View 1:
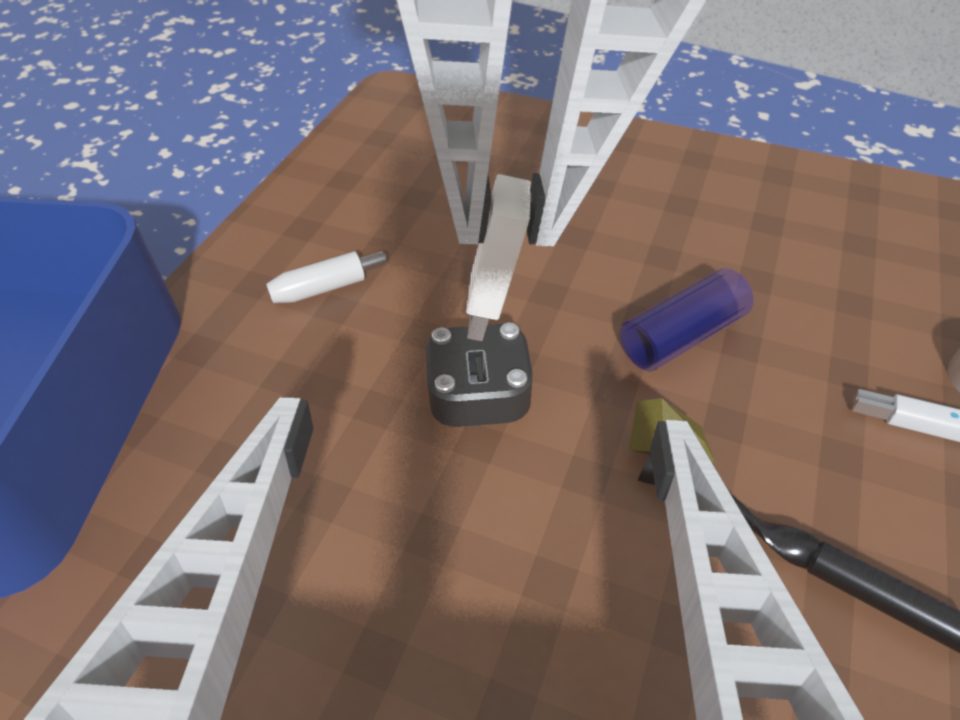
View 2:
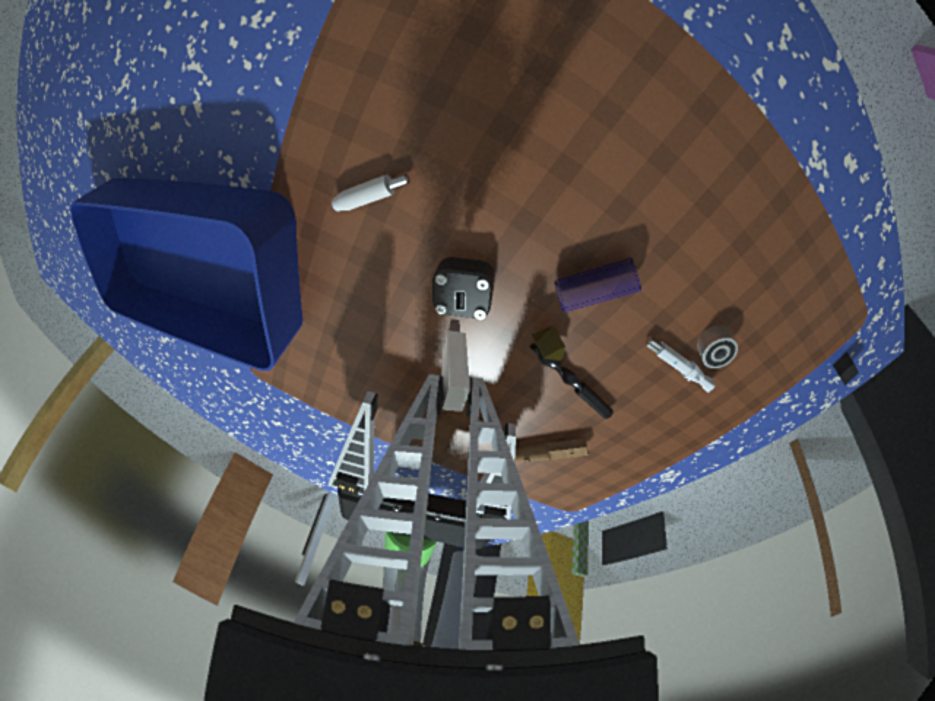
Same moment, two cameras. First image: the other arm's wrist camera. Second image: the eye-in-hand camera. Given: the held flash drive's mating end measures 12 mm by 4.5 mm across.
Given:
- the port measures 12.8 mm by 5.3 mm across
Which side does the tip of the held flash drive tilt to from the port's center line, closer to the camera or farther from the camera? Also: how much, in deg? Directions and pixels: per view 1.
0°
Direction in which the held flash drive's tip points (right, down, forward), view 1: [-0.19, 0.63, 0.75]
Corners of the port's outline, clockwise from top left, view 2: [455, 291], [465, 292], [464, 310], [455, 309]
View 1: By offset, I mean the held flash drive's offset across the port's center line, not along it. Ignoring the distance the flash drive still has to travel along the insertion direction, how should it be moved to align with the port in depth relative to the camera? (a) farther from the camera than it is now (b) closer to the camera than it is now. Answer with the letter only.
a
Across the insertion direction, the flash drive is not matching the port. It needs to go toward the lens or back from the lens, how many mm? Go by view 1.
Back from the lens, 2 mm.
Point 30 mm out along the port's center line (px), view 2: [450, 335]
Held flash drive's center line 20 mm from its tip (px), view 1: [490, 276]
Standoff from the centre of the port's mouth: 21 mm
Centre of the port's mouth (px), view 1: [477, 366]
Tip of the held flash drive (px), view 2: [453, 327]
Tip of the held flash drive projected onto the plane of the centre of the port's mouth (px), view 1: [477, 371]
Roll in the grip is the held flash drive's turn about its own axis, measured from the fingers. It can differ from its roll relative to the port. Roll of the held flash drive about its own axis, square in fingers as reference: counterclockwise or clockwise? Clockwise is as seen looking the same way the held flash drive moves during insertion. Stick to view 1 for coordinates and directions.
Clockwise
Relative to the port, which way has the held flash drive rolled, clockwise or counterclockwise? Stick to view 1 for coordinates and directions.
Clockwise
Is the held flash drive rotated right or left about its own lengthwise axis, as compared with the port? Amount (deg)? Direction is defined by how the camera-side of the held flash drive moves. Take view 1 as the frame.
10° left
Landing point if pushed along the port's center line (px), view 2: [459, 304]
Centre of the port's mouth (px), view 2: [460, 301]
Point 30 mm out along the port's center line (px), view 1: [475, 299]
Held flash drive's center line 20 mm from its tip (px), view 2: [454, 355]
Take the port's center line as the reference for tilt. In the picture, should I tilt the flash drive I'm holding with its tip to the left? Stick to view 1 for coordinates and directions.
No
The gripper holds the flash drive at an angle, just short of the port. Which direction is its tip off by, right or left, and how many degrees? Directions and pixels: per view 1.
Left, 12 degrees
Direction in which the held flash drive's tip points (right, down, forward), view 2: [-0.03, -0.70, 0.71]
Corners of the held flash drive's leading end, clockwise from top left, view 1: [470, 309], [485, 312], [482, 341], [467, 338]
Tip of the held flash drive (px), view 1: [476, 325]
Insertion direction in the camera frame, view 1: [0.01, 0.65, 0.76]
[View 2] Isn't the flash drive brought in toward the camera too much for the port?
No
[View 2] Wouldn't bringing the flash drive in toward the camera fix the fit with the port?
Yes
